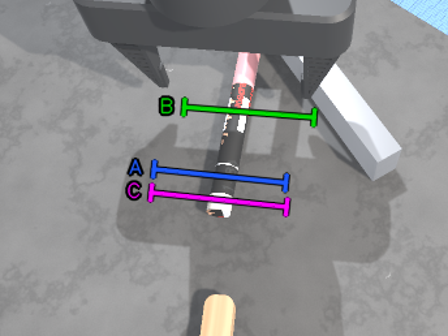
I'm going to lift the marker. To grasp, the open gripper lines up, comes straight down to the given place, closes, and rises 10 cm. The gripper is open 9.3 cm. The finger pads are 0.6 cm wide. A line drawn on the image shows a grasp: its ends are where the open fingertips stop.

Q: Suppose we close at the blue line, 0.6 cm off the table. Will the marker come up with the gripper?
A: Yes.
